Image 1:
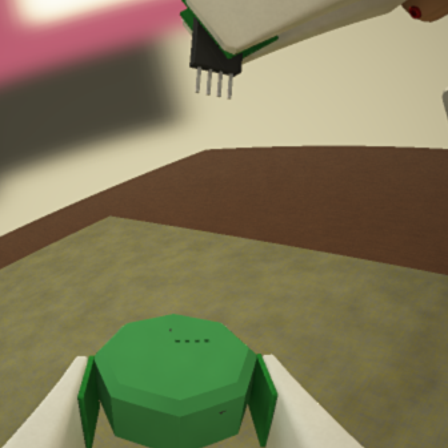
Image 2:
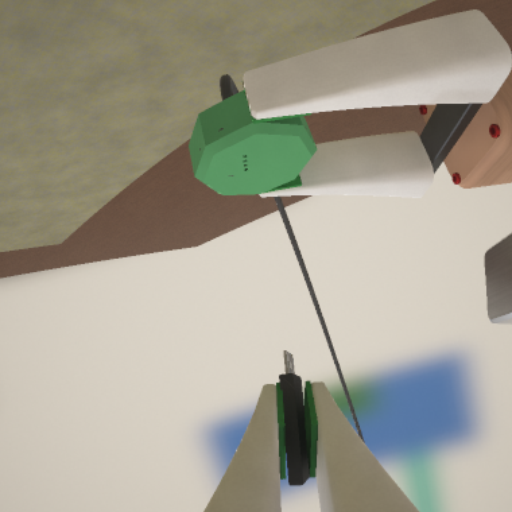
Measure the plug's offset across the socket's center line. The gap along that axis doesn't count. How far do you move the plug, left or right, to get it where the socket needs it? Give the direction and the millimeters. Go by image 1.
2.9 mm left

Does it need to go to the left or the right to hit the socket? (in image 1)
left

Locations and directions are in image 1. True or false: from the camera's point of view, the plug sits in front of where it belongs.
False

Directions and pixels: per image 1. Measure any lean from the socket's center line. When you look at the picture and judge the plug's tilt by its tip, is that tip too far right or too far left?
The tip is too far left.

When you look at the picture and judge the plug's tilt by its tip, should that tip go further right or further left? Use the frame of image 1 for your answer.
The tip should go further right.

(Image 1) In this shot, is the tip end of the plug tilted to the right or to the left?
It's tilted to the left.

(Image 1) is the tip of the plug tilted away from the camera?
no
